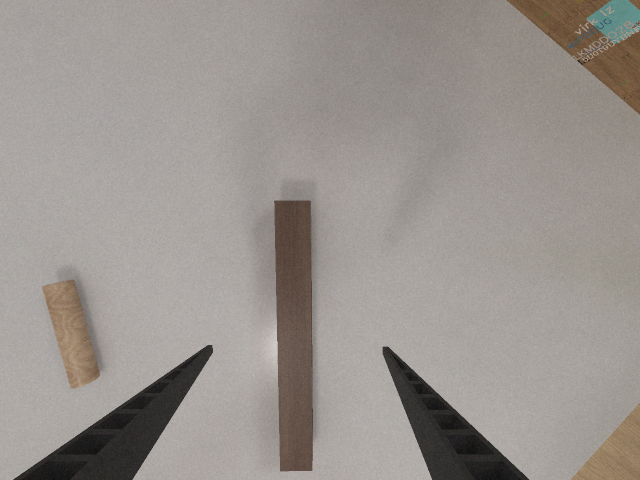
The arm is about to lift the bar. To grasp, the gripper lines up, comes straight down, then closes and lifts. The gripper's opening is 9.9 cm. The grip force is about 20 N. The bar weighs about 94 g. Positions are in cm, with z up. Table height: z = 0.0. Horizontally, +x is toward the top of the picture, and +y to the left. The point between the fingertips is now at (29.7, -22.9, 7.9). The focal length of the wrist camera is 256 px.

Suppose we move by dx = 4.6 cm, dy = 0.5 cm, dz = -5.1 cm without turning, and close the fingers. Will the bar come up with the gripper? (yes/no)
no
